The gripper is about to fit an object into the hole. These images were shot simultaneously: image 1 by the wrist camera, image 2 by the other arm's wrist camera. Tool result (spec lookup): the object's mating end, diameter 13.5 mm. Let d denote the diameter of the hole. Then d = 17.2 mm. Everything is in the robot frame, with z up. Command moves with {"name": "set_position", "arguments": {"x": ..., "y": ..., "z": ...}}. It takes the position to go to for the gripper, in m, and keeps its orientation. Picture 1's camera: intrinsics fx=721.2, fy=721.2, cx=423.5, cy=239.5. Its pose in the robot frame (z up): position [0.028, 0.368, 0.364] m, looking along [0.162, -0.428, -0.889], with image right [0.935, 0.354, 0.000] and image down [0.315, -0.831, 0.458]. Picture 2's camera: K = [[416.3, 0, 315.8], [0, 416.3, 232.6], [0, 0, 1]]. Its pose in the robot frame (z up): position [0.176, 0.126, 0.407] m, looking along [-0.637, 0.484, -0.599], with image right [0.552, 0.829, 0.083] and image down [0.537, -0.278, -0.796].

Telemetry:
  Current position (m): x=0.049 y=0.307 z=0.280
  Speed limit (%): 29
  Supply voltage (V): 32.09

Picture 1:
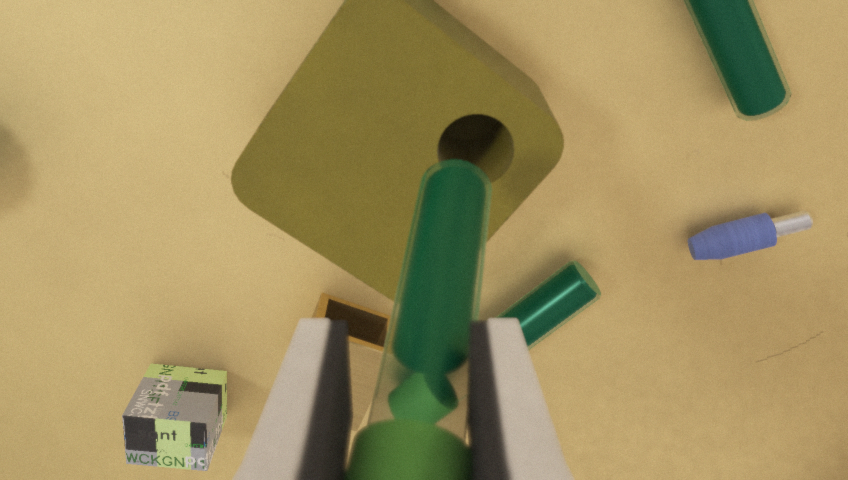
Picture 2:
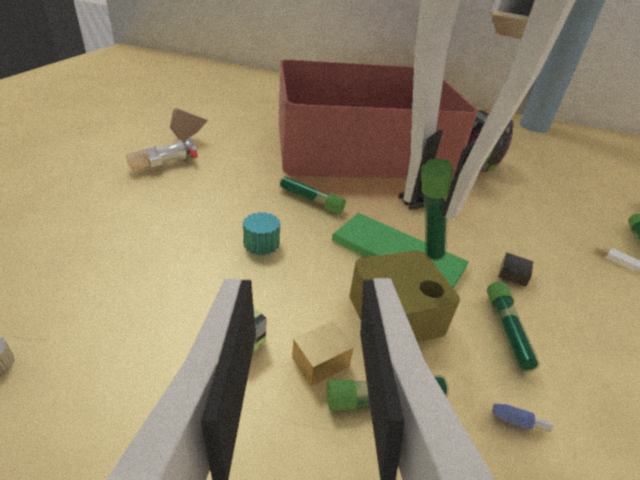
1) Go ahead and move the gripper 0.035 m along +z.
{"name": "set_position", "arguments": {"x": 0.049, "y": 0.307, "z": 0.315}}

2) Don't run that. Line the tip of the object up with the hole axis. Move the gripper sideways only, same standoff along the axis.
{"name": "set_position", "arguments": {"x": 0.055, "y": 0.306, "z": 0.280}}
